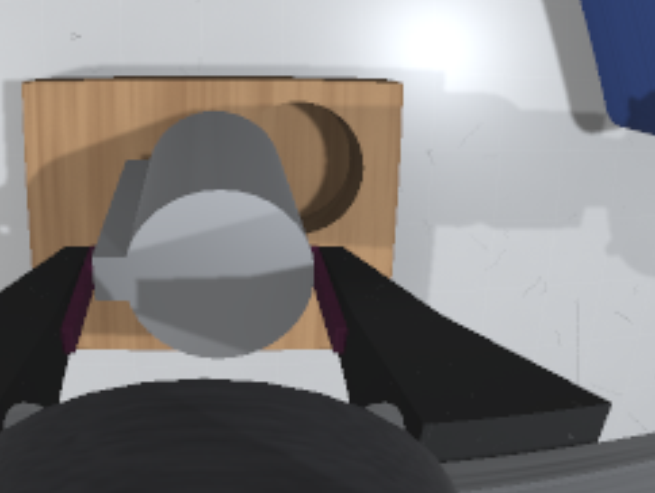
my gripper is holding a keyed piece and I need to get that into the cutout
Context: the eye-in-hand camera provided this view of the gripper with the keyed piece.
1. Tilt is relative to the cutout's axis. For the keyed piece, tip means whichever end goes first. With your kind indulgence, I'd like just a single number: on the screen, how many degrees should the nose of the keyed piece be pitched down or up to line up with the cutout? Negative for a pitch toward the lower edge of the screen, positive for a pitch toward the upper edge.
-8°
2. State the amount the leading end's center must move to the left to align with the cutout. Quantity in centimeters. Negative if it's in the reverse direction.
-2.42
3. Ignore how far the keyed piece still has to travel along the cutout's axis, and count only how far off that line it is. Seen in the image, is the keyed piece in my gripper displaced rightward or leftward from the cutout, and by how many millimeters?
Leftward, 24.2 mm
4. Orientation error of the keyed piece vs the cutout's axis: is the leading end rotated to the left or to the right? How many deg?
0°
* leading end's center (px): (214, 175)
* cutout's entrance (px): (297, 169)
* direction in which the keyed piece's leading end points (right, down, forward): [0.00, -0.36, 0.93]
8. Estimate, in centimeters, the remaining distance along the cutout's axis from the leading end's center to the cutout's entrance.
Hard to tell when looking along the axis: about 0.00 to 0.80 cm. A look from the side would settle it.
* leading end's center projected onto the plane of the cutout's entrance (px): (214, 173)
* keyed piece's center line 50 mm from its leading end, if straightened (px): (218, 222)
